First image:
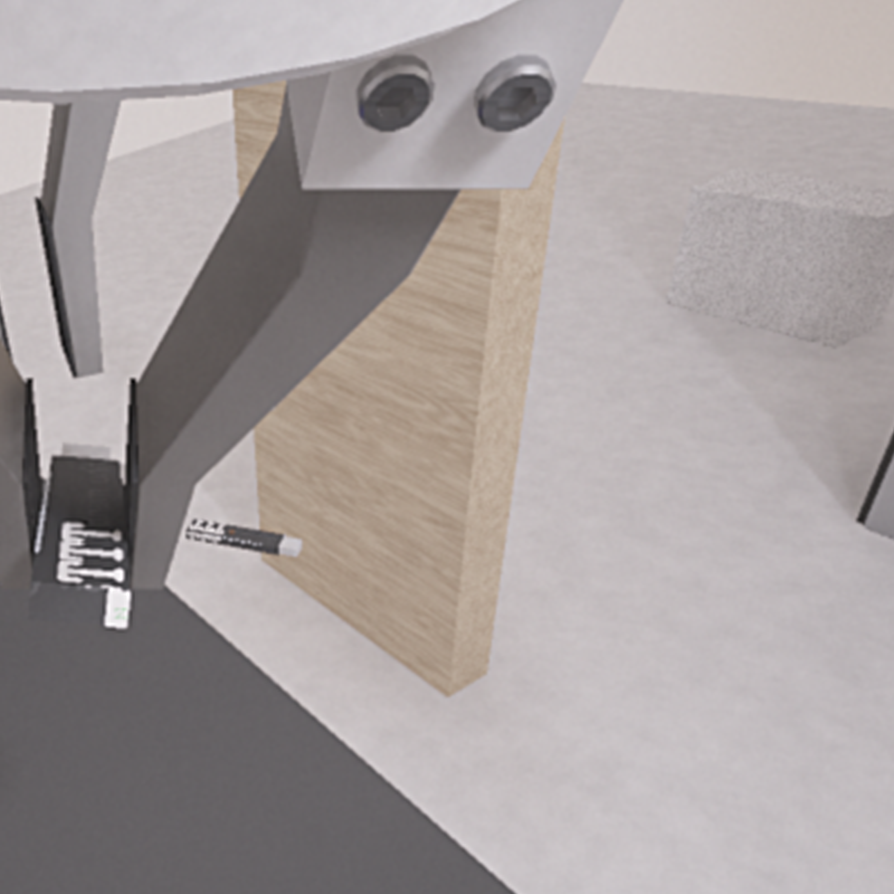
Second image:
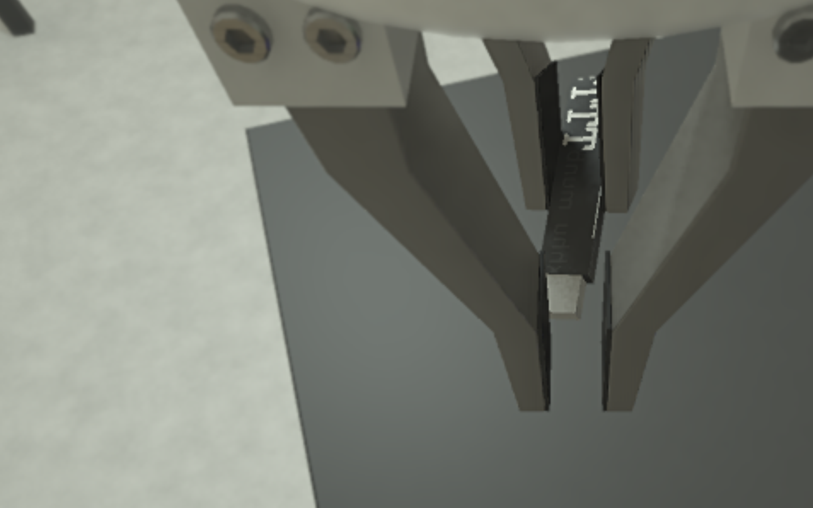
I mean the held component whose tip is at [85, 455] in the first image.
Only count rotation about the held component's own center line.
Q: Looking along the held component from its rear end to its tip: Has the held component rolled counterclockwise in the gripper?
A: no
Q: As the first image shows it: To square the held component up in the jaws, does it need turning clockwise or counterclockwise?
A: counterclockwise
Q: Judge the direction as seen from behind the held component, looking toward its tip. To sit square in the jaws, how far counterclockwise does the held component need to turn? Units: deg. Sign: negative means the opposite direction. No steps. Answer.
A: +4.8
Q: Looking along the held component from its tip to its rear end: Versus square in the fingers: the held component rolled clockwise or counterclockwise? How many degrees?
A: counterclockwise, 4.8°
